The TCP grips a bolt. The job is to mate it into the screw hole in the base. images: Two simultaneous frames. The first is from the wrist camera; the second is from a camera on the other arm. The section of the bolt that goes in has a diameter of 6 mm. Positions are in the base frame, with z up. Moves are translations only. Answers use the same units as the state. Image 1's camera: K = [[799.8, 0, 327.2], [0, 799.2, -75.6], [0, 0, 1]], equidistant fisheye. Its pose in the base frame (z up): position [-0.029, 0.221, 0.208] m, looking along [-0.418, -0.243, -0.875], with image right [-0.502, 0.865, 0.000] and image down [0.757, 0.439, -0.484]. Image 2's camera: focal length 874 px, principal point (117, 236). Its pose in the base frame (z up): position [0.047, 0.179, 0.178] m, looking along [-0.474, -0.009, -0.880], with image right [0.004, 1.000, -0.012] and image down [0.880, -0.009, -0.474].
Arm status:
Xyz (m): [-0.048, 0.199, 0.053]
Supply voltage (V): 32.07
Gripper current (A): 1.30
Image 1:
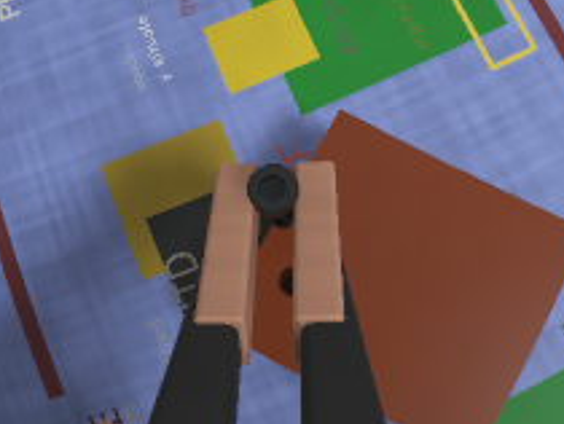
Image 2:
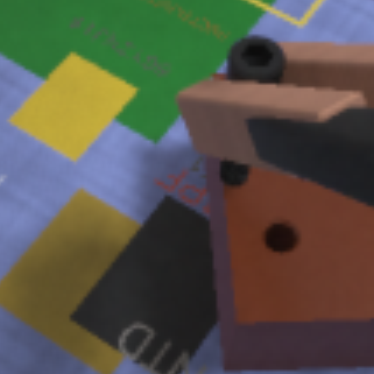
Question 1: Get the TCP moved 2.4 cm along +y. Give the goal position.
[-0.048, 0.223, 0.053]

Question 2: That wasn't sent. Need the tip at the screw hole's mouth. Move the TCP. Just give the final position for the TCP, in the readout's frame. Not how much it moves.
[-0.037, 0.208, 0.048]
